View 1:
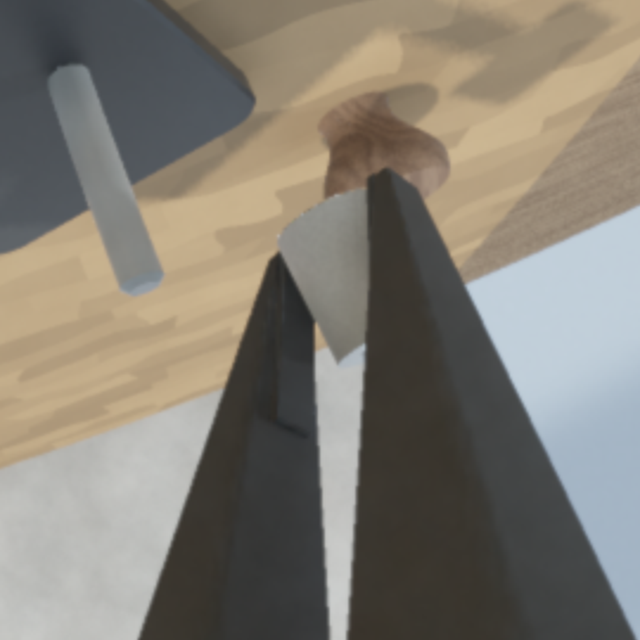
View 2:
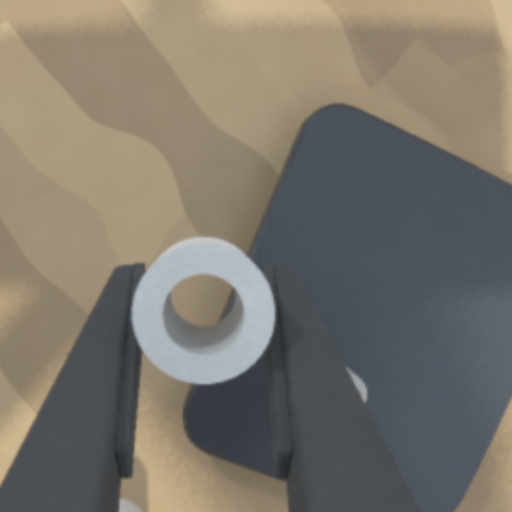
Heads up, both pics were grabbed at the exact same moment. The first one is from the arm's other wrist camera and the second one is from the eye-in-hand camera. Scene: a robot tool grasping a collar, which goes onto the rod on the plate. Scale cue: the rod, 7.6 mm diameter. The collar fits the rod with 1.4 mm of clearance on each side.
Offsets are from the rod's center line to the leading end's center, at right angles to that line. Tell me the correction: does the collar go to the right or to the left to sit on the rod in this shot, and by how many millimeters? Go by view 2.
To the right, 24.6 millimeters
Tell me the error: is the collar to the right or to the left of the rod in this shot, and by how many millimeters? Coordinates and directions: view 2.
To the left, 24.6 millimeters
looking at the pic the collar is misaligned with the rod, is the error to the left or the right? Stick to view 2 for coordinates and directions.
to the left
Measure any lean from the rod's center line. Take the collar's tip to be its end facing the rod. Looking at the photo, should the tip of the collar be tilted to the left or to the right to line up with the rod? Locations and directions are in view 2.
To the left.
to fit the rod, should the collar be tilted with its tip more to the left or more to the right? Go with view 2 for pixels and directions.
left
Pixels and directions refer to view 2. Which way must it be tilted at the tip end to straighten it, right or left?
left
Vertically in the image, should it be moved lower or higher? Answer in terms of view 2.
Lower
